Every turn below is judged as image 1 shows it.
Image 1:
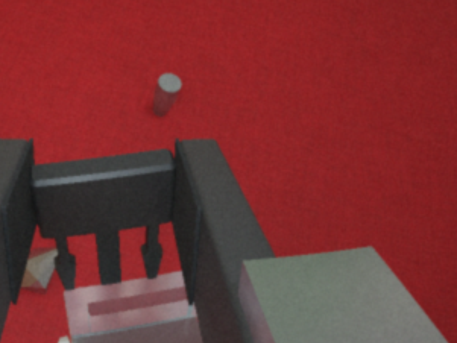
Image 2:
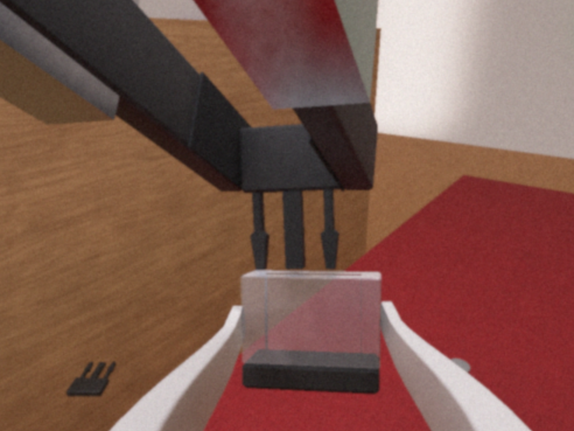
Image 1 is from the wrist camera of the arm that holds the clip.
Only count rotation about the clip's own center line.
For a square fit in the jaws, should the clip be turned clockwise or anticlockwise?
clockwise

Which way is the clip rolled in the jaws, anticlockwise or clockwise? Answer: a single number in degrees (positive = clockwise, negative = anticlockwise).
-8
